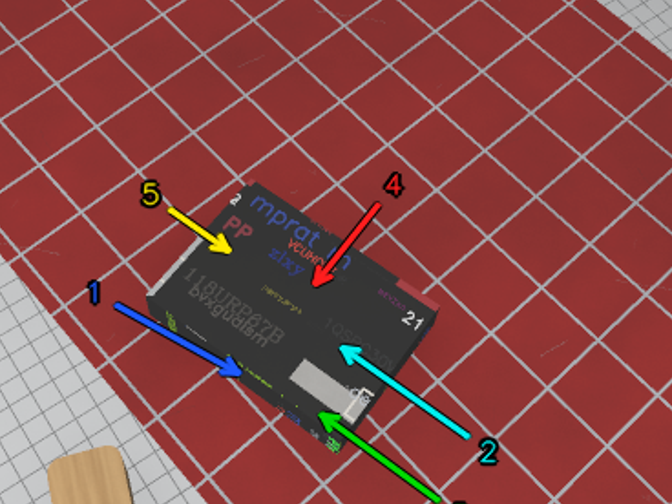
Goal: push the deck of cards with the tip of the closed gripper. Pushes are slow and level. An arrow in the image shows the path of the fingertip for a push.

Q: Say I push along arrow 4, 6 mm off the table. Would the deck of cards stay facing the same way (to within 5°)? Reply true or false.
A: true

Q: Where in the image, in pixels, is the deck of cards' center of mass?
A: (292, 310)

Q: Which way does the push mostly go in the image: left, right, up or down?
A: down

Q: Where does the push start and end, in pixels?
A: From (377, 205) to (315, 283)
